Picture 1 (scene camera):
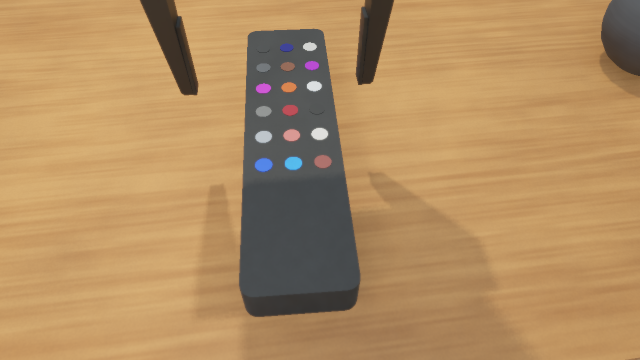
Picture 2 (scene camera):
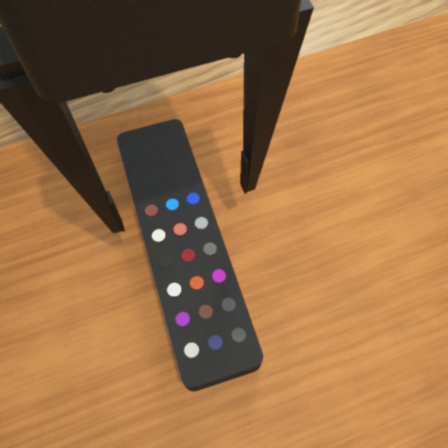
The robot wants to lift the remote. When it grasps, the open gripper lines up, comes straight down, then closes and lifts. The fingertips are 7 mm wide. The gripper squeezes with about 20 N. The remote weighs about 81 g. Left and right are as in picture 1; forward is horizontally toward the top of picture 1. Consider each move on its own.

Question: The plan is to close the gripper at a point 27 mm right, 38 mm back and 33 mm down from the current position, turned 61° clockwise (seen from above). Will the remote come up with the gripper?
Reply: No.

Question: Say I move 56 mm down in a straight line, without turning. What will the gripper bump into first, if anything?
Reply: The table

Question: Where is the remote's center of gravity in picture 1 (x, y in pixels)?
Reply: [292, 142]

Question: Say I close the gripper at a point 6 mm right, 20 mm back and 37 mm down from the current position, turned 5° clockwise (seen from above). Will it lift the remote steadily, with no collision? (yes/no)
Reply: yes

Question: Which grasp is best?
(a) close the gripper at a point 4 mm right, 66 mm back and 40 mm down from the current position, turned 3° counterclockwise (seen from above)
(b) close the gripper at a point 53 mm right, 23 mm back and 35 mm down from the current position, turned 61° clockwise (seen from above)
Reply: (a)

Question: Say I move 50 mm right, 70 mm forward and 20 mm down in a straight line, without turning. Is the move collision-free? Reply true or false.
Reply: true
